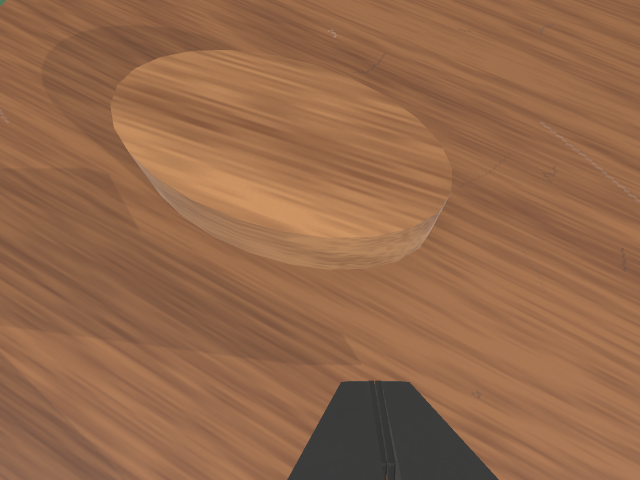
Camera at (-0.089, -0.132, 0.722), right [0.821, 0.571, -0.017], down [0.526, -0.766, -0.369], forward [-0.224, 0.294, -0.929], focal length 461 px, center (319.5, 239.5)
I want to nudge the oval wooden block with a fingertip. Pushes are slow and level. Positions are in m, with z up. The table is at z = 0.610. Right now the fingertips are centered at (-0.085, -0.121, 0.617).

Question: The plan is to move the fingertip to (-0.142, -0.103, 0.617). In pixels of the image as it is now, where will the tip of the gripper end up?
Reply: (222, 195)

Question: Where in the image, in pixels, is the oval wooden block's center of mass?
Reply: (279, 160)

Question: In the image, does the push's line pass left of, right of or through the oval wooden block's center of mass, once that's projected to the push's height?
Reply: Left of it

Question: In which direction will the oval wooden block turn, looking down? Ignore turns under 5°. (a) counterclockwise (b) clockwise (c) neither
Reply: b
